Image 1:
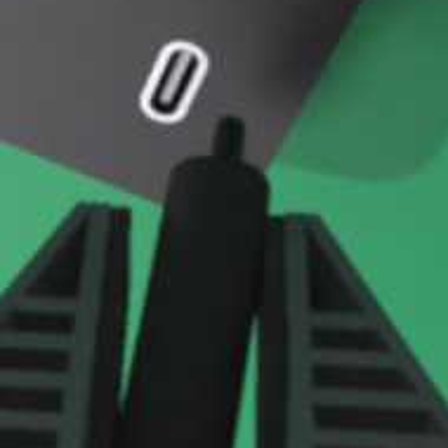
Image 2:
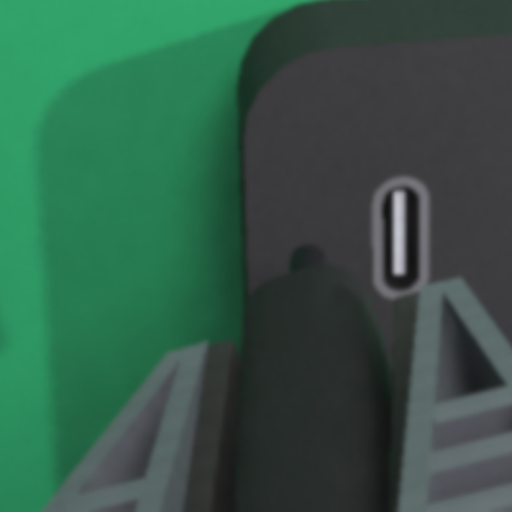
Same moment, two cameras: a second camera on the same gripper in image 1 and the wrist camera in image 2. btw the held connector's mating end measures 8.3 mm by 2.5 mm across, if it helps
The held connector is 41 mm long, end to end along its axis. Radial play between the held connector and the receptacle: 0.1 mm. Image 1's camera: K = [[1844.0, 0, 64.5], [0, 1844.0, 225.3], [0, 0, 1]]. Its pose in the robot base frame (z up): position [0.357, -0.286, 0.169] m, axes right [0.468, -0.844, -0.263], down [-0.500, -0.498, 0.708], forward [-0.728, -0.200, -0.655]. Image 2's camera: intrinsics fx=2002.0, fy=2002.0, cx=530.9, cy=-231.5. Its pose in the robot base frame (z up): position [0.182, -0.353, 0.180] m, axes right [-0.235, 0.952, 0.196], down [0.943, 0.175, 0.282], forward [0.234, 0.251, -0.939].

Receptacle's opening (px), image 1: [173, 82]
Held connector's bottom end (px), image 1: [229, 148]
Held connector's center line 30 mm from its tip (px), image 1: [178, 433]
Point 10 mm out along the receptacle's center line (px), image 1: [147, 161]
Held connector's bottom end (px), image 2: [321, 293]
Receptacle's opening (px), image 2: [401, 238]
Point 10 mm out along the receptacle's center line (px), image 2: [421, 313]
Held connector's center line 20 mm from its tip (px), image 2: [326, 473]
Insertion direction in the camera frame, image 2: [-0.20, -0.28, 0.94]
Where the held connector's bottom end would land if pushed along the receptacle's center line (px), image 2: [313, 253]
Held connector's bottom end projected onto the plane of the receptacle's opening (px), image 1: [242, 105]
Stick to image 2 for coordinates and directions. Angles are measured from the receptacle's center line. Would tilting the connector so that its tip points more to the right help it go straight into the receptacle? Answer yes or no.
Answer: no
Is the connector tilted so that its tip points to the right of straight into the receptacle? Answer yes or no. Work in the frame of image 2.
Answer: yes
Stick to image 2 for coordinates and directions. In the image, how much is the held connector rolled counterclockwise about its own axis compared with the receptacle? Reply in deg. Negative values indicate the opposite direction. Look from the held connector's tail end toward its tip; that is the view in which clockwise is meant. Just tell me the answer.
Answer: 17
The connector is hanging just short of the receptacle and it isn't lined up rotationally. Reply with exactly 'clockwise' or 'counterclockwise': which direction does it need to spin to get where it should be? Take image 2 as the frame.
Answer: clockwise
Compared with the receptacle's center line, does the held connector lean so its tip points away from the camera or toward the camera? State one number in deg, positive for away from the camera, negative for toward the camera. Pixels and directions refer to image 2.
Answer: 1
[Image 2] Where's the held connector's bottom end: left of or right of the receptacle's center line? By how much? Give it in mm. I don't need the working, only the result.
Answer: Left, 6.3 mm
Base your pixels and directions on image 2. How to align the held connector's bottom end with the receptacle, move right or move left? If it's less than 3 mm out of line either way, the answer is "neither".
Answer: Right
